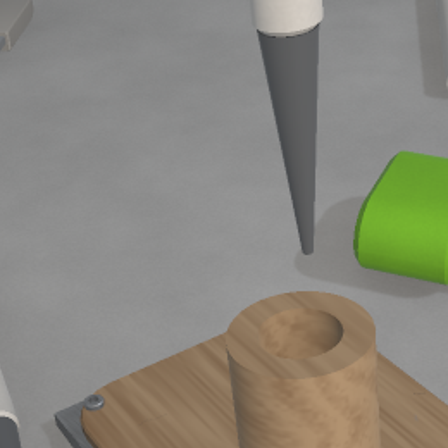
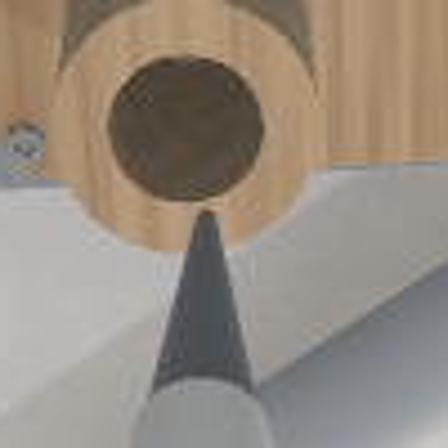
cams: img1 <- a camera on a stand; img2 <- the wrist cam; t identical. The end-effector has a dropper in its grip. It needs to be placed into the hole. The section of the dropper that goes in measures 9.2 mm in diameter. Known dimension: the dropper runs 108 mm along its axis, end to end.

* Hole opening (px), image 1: (299, 333)
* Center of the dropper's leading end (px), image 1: (308, 251)
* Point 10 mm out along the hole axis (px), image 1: (295, 284)
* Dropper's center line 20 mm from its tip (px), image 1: (298, 142)
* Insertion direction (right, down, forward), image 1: [0.12, 0.82, 0.56]
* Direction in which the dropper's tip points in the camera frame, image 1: [0.12, 0.82, 0.56]
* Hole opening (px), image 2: (185, 130)
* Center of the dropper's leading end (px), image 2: (206, 217)
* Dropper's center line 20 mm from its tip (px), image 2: (204, 318)
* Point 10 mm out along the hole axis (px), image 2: (184, 171)
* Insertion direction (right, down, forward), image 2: [0.01, -0.56, 0.83]
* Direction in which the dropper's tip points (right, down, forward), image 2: [0.02, -0.56, 0.83]
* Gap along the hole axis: 16.6 mm
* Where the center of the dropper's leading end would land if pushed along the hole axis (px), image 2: (206, 146)
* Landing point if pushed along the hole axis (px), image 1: (314, 333)
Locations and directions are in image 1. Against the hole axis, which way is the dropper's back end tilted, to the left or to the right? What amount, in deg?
0°
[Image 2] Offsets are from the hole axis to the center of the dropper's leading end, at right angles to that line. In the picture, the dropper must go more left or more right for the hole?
More left
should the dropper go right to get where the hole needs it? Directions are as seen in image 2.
no
